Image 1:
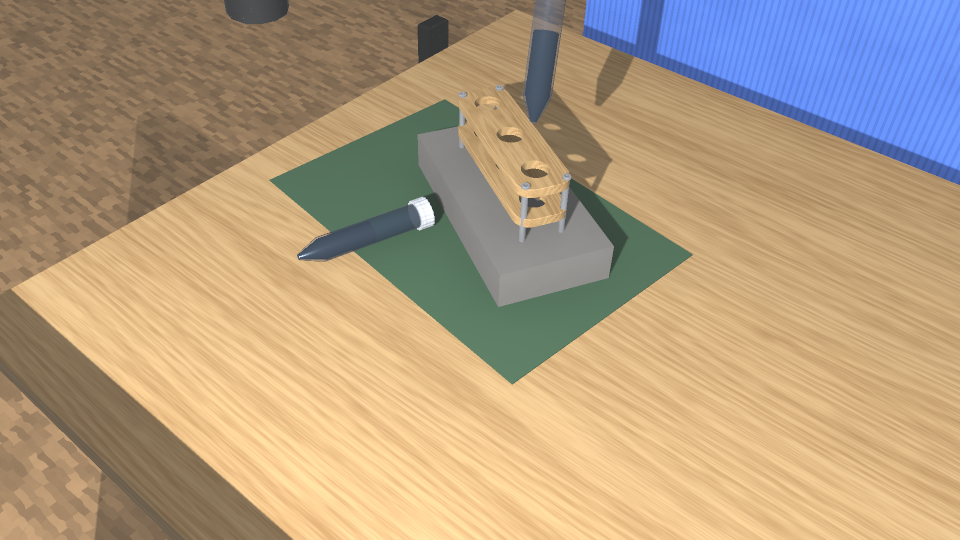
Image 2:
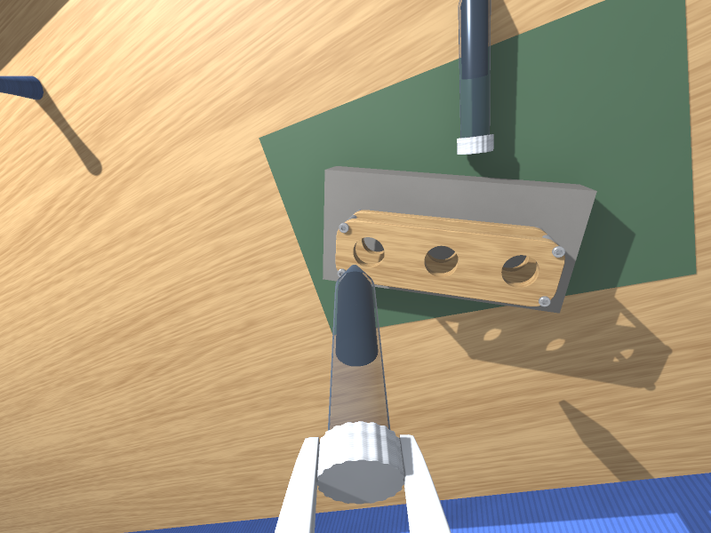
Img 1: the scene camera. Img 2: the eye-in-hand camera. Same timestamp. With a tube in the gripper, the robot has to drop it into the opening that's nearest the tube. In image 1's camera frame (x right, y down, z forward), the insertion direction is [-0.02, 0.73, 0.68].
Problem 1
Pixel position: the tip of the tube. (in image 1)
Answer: [533, 122]
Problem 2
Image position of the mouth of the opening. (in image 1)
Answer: [535, 169]
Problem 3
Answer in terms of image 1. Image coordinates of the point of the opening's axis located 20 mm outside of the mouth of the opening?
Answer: [537, 147]
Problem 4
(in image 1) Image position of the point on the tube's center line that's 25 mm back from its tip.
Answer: [538, 87]
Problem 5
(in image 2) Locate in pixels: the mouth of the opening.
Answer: [368, 252]
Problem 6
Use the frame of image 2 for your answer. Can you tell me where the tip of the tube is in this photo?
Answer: [354, 268]
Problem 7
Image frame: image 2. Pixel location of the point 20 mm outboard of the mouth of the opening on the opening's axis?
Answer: [362, 262]
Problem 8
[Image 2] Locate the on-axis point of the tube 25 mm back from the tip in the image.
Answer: [355, 295]
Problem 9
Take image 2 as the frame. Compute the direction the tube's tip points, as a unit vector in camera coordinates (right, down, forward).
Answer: [-0.01, -0.55, 0.84]
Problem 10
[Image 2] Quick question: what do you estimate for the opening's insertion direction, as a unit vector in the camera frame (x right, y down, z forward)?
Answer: [0.23, -0.35, 0.91]
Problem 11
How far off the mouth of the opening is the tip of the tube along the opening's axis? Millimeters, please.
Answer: 42.6 mm
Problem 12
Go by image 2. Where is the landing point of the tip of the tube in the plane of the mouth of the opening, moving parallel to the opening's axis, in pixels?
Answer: [368, 246]
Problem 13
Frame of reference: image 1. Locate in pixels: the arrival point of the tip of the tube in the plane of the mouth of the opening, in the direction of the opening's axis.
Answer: [529, 170]
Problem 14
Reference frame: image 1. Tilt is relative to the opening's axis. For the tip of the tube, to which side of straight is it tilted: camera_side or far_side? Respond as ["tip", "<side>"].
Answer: ["tip", "camera_side"]
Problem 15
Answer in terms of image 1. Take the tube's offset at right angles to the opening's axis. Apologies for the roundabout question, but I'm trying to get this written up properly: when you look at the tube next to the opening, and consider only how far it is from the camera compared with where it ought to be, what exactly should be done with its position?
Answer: Move it farther from the camera
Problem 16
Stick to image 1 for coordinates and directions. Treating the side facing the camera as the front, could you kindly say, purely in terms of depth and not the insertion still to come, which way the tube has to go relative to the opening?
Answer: Toward the back
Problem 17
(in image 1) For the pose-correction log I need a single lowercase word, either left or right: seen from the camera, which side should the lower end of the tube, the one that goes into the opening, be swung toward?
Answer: right
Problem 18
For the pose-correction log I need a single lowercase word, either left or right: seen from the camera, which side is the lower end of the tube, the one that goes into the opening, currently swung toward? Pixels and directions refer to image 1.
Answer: left
